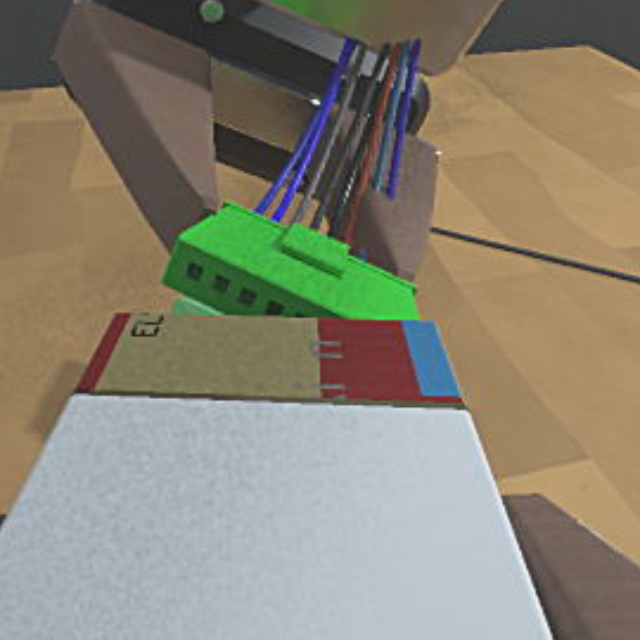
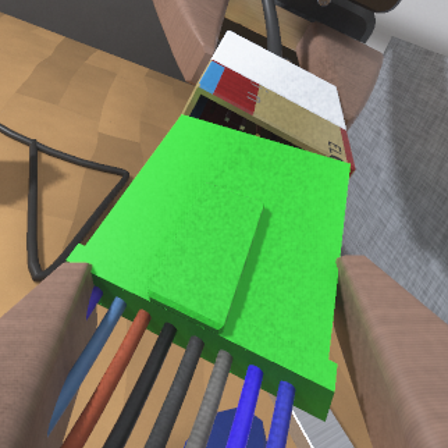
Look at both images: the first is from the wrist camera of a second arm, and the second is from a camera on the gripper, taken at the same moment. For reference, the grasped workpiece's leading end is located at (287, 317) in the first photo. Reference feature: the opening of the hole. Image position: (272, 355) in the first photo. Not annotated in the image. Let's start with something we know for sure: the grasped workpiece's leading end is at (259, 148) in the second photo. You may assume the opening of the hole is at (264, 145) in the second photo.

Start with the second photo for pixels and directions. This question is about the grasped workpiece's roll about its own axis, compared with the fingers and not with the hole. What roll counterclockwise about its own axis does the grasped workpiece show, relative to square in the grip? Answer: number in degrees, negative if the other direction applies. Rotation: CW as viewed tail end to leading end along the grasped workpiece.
-1
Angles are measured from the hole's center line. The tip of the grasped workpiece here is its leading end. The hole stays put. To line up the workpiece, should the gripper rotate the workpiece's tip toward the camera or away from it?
Rotate the tip 11° away from the camera.
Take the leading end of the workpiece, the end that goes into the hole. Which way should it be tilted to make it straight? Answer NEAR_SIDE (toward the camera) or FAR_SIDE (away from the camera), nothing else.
FAR_SIDE
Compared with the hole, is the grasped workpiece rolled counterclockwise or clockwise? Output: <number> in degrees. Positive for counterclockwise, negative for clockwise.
+22
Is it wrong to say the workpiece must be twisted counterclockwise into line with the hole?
Yes
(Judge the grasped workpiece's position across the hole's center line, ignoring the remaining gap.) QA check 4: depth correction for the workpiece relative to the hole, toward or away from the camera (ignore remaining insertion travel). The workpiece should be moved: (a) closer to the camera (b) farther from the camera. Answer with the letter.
b
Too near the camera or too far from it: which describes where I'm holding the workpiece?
Too near the camera.
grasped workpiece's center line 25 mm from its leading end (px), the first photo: (310, 262)
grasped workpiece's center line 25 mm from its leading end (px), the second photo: (188, 321)
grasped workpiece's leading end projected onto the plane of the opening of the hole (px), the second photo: (261, 134)
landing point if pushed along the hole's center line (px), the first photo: (286, 341)
